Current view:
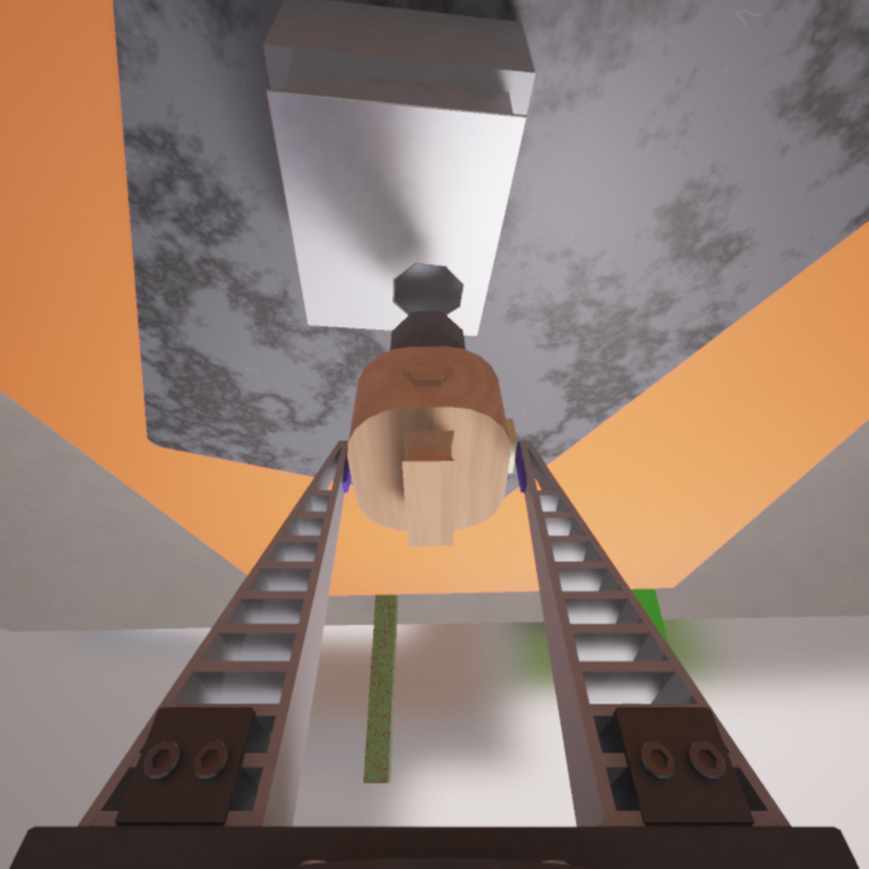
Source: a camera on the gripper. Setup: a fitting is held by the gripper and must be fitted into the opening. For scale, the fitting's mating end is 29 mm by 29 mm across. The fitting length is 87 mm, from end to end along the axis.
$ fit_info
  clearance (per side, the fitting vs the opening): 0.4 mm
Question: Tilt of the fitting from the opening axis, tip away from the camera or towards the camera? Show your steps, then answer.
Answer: If it were straight, the fitting would be seen about 46° from end-on
It's seen about 33° from end-on
Its tail end leans 46 - 33 = 13° towards the camera, so its tip points away from the camera
=> away
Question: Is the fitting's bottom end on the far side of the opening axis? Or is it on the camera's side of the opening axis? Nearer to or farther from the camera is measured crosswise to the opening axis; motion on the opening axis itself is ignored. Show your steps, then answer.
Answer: Tip at x=427, y=340, opening at x=427, y=293
Gap along the axis ≈ 31.3 mm
Pushed straight in, it lands at x=428, y=289
Its miss has a component of 3.7 px towards the camera
Scale that way ≈ 1.76 px/mm
Offset = 3.7 / 1.76 = 2.1 mm
=> camera's side
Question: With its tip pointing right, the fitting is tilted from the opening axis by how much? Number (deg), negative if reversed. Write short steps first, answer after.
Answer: Tip at x=427, y=340
50 mm back along its center line: x=428, y=421
If it were straight, that would be at x=426, y=443
The difference has a component of 2.0 px right
At about 2.87 px/mm, that's 2.0 / 2.87 = 0.7 mm
Its tail end leans asin(0.7 / 50) = 1° that way, so its tip points left
=> -1
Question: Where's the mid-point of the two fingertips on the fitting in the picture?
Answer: x=434, y=446
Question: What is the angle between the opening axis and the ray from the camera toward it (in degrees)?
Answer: 41 degrees
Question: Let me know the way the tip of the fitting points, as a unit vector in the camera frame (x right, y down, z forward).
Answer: [-0.02, -0.69, 0.72]
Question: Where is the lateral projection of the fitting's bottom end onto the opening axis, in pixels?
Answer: x=427, y=344
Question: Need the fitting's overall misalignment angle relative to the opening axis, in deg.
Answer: 13 degrees
